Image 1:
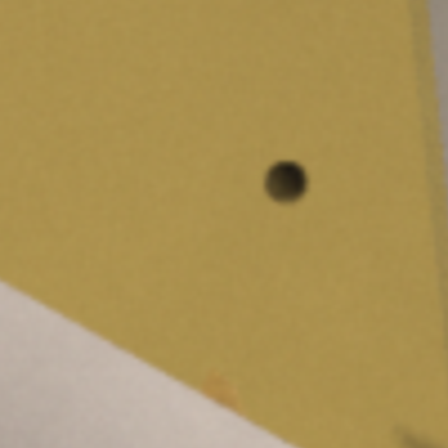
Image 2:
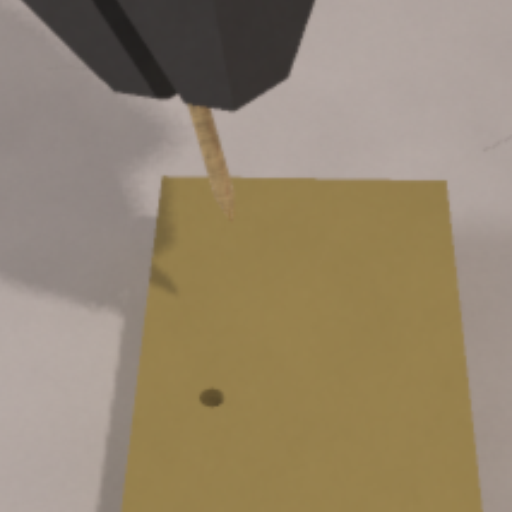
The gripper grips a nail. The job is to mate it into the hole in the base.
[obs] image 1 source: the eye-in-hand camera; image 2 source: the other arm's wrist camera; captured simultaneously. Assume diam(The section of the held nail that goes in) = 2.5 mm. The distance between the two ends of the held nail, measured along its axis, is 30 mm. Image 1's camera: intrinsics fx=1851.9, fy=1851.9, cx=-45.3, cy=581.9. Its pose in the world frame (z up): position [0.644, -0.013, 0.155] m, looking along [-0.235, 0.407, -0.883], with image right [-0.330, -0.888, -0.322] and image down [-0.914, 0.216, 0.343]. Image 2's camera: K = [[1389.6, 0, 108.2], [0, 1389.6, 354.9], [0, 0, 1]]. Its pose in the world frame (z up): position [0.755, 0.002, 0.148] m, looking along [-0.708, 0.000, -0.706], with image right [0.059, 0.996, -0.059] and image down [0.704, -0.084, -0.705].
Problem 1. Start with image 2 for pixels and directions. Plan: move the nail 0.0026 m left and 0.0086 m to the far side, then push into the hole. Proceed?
Not yet. That move goes the wrong way. Tilt the nail's rear end 14° right and 13° to the near side, pivoting on its tip. Move the nail 0.0026 m left and 0.0086 m to the near side. Then slide it straight in.
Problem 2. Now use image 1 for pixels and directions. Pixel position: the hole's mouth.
[286, 182]
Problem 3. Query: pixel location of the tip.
[212, 372]
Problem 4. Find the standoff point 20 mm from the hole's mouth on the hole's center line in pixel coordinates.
[235, 229]
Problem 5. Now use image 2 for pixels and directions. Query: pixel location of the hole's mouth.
[212, 397]
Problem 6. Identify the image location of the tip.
[232, 221]
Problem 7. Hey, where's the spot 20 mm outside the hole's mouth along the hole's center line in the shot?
[210, 285]
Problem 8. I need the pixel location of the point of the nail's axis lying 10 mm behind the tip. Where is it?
[211, 149]
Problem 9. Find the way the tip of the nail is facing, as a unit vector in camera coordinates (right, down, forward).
[0.29, 0.82, 0.50]
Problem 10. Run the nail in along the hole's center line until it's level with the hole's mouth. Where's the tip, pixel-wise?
[231, 351]
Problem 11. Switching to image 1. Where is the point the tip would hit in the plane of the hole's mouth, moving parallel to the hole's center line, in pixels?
[272, 300]
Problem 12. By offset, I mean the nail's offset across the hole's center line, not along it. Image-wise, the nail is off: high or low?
Low
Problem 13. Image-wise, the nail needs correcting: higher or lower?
Higher
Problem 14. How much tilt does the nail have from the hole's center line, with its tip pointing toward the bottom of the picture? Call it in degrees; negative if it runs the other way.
-9
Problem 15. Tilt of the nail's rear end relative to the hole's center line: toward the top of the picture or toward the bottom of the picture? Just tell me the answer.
Down
